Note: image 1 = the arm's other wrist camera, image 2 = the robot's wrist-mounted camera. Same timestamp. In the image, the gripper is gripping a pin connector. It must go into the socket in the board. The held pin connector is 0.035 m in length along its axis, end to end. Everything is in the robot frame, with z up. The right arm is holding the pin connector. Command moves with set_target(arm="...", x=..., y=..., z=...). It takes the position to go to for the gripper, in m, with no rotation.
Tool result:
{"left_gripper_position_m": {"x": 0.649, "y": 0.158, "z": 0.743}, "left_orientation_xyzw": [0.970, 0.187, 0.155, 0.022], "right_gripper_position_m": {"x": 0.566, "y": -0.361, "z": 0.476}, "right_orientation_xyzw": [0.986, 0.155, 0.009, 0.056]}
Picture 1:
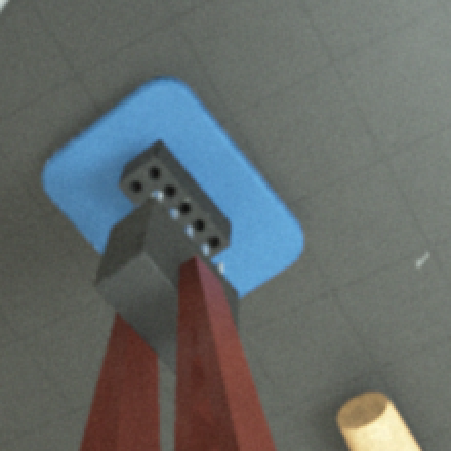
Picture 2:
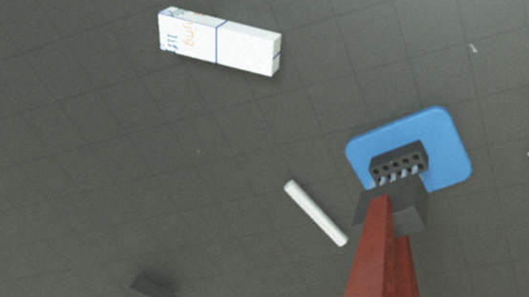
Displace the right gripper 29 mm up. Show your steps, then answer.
Now at {"x": 0.566, "y": -0.361, "z": 0.476}
Move by {"x": 0.000, "y": 0.000, "z": 0.029}
x: 0.566 + 0.000 = 0.566
y: -0.361 + 0.000 = -0.361
z: 0.476 + 0.029 = 0.505
Answer: set_target(arm="right", x=0.566, y=-0.361, z=0.505)

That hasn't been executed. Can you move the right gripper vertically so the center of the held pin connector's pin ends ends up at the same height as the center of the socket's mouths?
set_target(arm="right", x=0.566, y=-0.361, z=0.465)
